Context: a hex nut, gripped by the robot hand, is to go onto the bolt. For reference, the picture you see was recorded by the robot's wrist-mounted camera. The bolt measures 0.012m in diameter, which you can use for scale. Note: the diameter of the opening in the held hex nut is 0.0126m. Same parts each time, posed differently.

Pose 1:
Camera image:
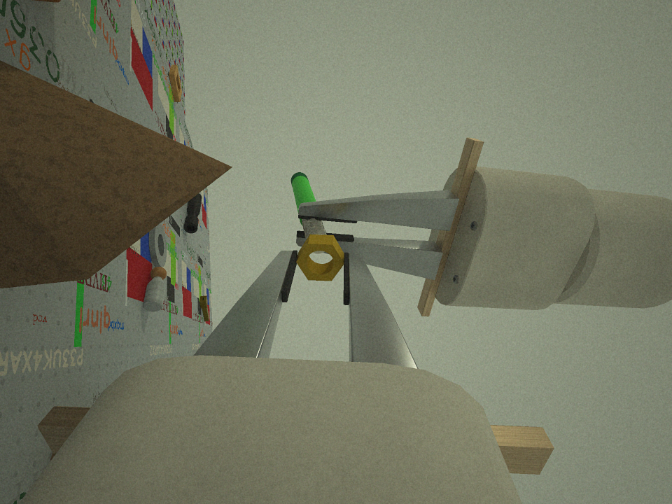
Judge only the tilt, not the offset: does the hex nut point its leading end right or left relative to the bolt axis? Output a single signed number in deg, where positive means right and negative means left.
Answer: 11
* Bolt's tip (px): (318, 244)
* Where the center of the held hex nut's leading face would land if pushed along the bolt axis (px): (317, 240)
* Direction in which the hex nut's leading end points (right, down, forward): [0.02, -0.48, 0.88]

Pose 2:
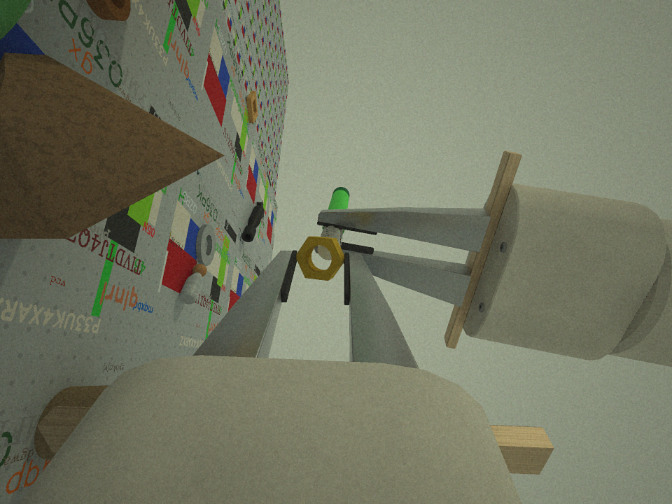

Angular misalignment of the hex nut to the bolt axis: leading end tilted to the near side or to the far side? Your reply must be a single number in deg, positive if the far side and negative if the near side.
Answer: 16

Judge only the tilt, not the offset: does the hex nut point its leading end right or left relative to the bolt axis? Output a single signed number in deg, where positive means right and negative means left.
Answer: 13
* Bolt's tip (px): (328, 250)
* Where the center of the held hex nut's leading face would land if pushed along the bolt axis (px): (325, 249)
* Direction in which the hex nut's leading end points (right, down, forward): [0.22, -0.08, 0.97]

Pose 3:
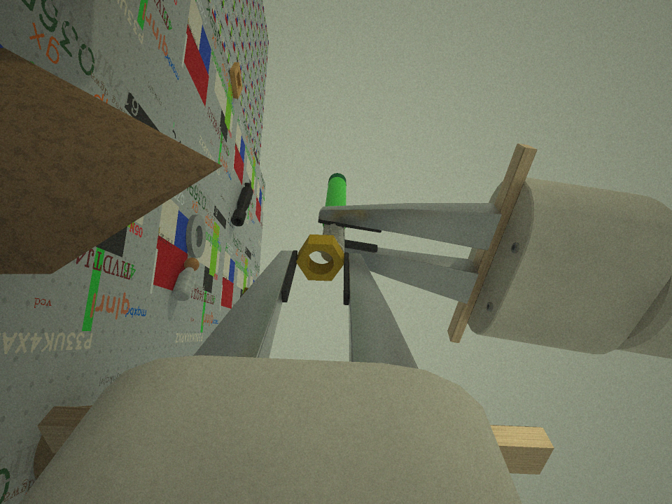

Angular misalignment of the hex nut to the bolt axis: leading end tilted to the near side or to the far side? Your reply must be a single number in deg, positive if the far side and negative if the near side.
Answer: 0

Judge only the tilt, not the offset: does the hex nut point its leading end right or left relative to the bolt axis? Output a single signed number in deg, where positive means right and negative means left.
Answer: 0
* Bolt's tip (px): (332, 252)
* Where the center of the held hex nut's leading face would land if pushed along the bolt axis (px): (321, 252)
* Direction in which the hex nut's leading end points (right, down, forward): [0.02, -0.48, 0.88]

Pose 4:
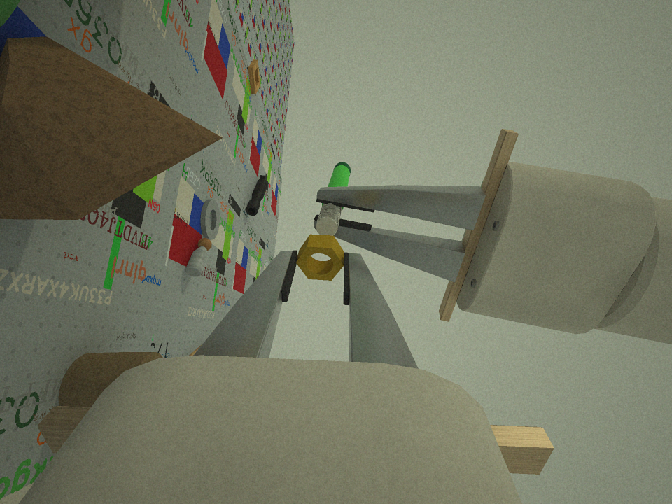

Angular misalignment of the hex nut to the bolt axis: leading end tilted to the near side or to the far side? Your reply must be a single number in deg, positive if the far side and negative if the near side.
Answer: -9

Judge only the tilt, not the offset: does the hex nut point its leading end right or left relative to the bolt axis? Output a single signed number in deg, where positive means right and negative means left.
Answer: -3
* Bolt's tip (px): (326, 227)
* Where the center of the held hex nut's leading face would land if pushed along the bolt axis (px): (326, 234)
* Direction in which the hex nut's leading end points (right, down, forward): [0.07, -0.61, 0.79]

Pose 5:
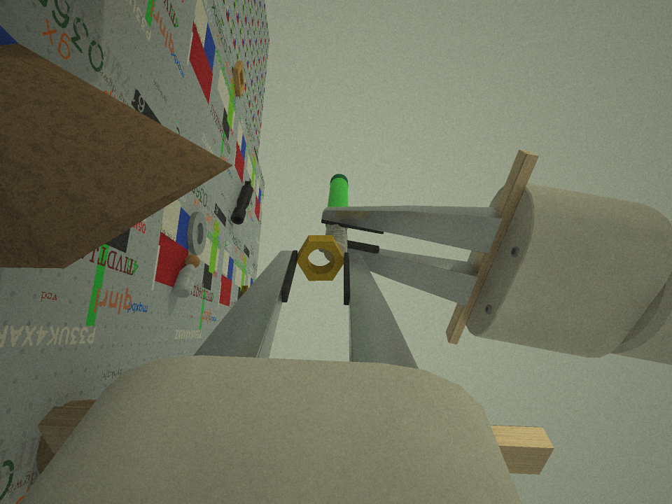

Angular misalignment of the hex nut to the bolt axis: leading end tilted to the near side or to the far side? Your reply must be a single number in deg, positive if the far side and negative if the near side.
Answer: 9

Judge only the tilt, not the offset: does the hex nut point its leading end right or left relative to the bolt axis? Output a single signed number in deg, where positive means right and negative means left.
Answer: -5
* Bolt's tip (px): (335, 252)
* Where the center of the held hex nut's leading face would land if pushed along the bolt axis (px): (320, 251)
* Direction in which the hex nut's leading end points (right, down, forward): [-0.08, -0.35, 0.93]
